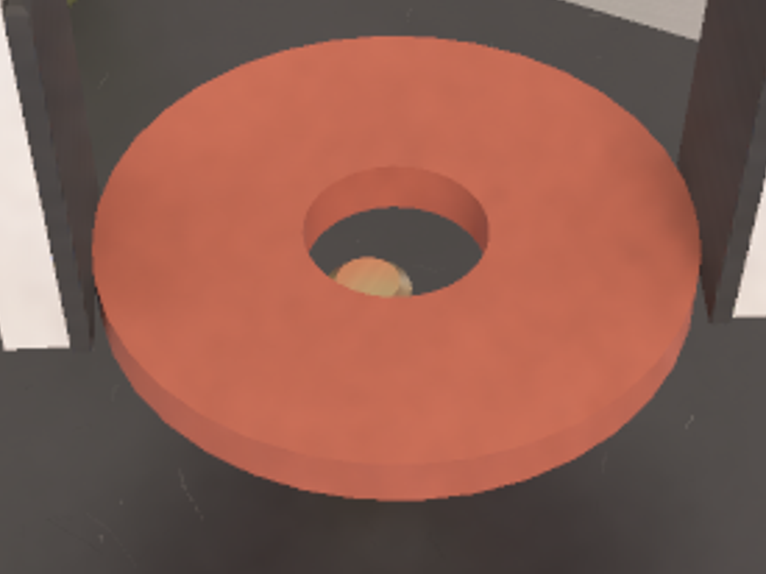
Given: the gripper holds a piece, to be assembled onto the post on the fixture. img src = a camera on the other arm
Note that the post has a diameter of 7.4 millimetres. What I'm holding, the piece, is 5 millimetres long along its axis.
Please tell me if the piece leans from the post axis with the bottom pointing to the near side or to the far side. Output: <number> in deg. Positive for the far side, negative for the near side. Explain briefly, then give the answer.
Bottom at (395, 269)
10 mm back along its center line: (396, 180)
If it were straight, that would be at (396, 180)
The difference has a component of 0.2 px to the near side
At about 8.55 px/mm, that's 0.2 / 8.55 = 0.0 mm
Its top leans asin(0.0 / 10) = 0° that way
Final answer: 0
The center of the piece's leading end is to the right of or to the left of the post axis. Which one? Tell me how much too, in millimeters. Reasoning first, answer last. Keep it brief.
Bottom at (395, 269), post at (368, 280)
Gap along the axis ≈ 1.8 mm
Pushed straight on, it lands at (395, 284)
Its miss has a component of 27.7 px right
Scale that way ≈ 11.8 px/mm
Offset = 27.7 / 11.8 = 2.3 mm
Final answer: 2.3 mm right
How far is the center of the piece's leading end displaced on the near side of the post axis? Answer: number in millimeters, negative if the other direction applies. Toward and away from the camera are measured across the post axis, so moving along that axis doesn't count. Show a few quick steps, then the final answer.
Bottom at (395, 269), post at (368, 280)
Gap along the axis ≈ 1.8 mm
Pushed straight on, it lands at (395, 284)
Its miss has a component of 4.5 px to the near side
Scale that way ≈ 8.44 px/mm
Offset = 4.5 / 8.44 = 0.5 mm
Final answer: 0.5
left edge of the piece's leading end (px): (100, 270)
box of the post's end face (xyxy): [336, 257, 399, 303]
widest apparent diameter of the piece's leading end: 593 px
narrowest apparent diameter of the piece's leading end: 423 px
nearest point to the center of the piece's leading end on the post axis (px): (367, 265)
